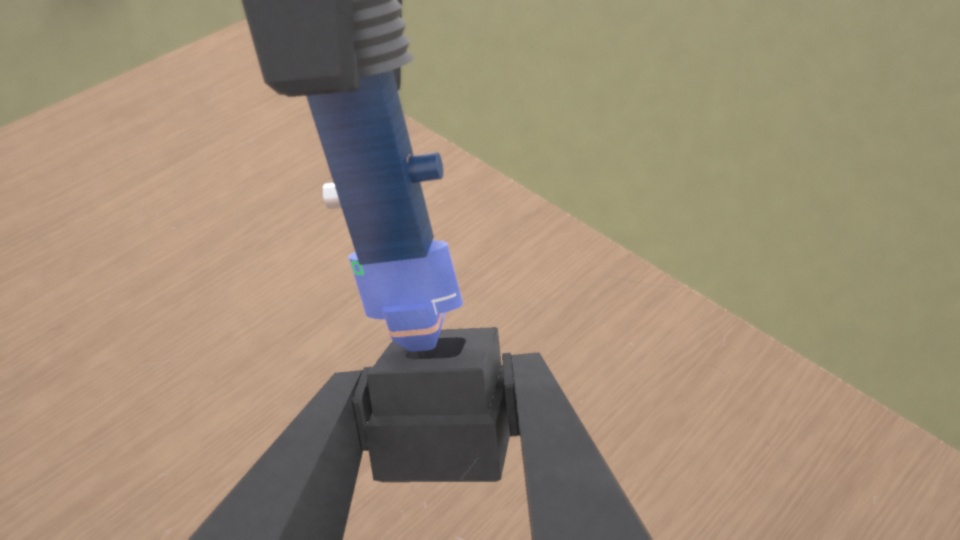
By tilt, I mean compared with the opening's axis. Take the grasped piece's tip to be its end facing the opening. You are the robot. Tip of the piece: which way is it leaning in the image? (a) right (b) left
a

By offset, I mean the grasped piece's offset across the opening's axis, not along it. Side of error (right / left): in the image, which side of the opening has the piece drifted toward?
Left

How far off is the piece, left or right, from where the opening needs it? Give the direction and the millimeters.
2.6 mm left

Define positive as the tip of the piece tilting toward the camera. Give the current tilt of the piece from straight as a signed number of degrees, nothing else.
-13

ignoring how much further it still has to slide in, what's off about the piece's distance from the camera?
it's too far

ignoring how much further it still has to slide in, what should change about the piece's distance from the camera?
make it closer
